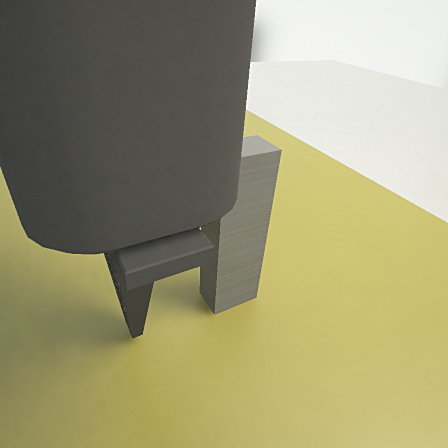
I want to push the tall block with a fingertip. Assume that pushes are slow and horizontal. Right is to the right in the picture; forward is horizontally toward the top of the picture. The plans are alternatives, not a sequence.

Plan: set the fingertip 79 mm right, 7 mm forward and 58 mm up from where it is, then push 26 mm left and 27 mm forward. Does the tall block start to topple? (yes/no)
yes

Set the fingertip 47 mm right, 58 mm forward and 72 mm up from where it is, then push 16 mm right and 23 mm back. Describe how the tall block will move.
It starts to tip over.
